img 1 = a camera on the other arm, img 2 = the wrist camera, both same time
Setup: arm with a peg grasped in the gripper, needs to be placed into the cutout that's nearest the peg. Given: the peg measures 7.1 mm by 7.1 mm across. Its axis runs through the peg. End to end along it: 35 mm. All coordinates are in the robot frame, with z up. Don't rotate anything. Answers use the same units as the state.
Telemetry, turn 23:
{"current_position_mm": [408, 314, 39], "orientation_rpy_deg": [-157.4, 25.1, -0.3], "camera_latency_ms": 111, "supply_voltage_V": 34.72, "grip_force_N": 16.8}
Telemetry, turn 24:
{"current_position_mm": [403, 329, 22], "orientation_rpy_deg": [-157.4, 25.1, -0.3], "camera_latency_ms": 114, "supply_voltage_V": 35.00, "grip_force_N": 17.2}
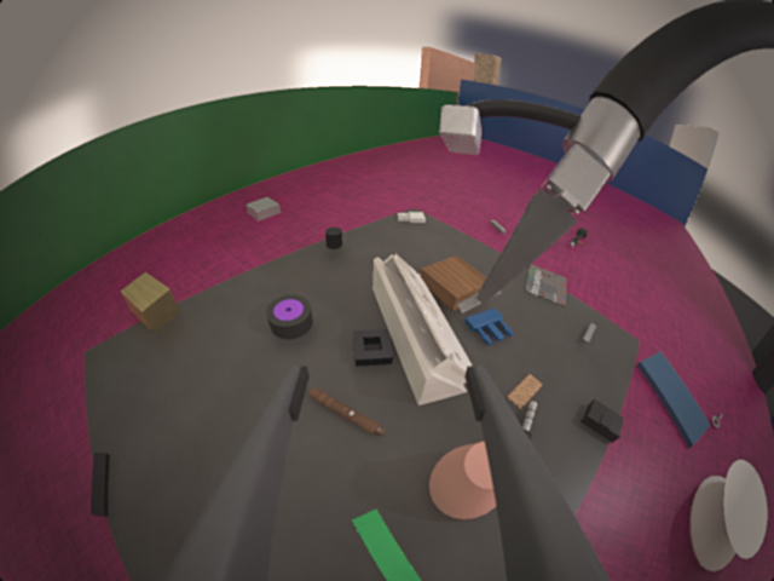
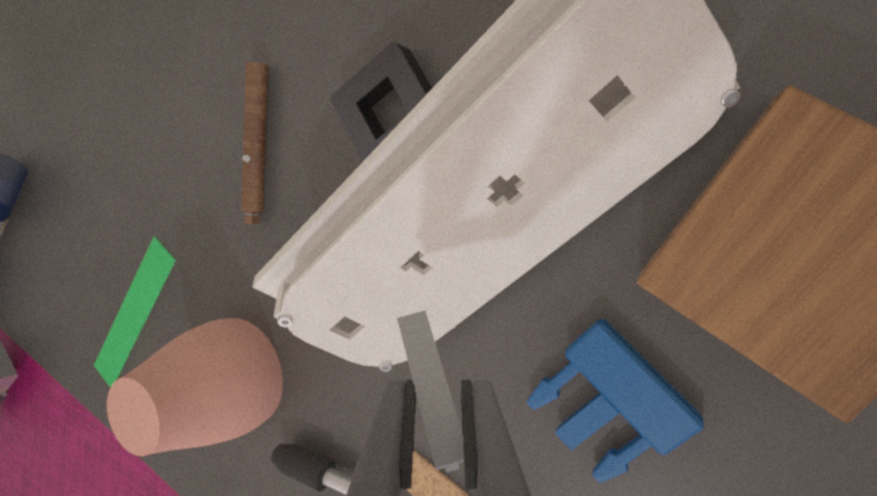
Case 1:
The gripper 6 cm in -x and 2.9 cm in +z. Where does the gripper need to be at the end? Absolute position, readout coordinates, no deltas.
[343, 329, 51]
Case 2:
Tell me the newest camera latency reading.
114 ms
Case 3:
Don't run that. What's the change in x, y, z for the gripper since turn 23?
[-5, 15, -17]
